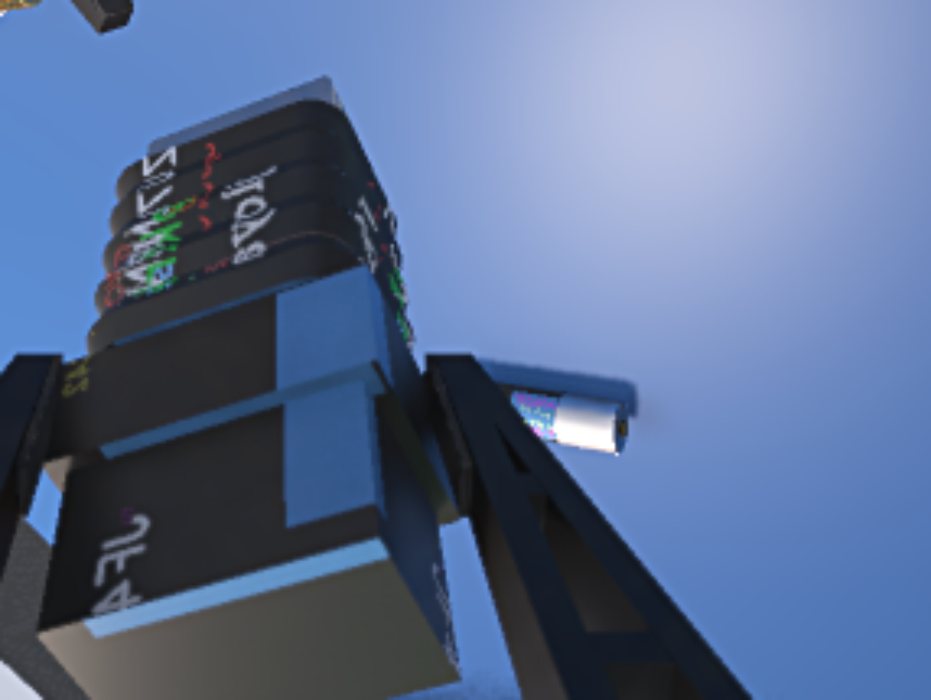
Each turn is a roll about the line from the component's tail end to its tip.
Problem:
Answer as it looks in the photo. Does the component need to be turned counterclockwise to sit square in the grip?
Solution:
No
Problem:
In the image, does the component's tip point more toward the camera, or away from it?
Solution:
Away
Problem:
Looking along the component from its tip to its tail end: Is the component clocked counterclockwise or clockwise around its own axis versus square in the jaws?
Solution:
Clockwise
